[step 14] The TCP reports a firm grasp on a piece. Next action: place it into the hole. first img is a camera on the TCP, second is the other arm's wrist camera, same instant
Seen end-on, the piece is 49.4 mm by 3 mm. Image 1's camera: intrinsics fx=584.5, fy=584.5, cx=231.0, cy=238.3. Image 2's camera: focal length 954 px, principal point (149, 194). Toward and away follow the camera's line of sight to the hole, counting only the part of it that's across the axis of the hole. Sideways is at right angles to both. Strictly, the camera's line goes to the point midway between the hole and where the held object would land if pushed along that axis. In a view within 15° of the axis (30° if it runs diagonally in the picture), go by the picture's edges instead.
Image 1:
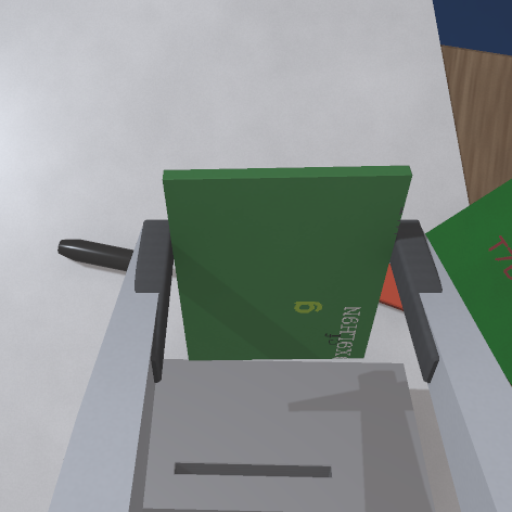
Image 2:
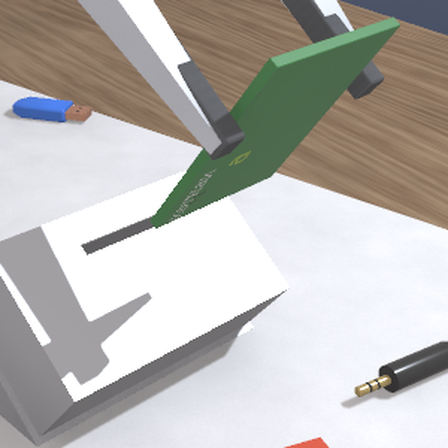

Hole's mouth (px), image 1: (253, 469)
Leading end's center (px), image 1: (275, 355)
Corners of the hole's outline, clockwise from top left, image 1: (175, 462), (331, 465), (332, 477), (174, 473)
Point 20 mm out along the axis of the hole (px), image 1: (254, 439)
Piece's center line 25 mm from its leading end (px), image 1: (278, 302)
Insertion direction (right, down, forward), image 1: [0.01, 0.72, 0.70]
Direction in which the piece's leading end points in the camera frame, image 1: [0.02, 0.68, 0.73]
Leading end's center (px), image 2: (213, 198)
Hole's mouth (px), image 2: (143, 225)
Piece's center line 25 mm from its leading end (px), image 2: (254, 147)
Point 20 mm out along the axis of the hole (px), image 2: (168, 194)
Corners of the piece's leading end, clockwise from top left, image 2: (149, 221), (265, 169), (271, 177), (155, 229)
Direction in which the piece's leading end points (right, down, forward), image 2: [-0.39, 0.56, 0.73]
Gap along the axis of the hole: 43 mm
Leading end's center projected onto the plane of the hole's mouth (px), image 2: (152, 265)
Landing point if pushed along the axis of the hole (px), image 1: (270, 429)
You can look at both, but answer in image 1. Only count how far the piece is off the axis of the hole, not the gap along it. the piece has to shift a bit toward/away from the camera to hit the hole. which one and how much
toward, 14 mm
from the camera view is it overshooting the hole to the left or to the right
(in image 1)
to the right
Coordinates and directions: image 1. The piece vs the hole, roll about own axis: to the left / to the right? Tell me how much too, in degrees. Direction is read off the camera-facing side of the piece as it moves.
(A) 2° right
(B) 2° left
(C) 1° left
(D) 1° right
A
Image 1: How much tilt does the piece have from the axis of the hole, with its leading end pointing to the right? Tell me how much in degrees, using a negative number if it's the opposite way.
1
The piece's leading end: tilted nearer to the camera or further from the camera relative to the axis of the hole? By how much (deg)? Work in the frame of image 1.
Further, 3°
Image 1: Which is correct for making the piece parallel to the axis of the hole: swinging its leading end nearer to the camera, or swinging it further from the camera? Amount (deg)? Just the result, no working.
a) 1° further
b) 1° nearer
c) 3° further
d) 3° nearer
d
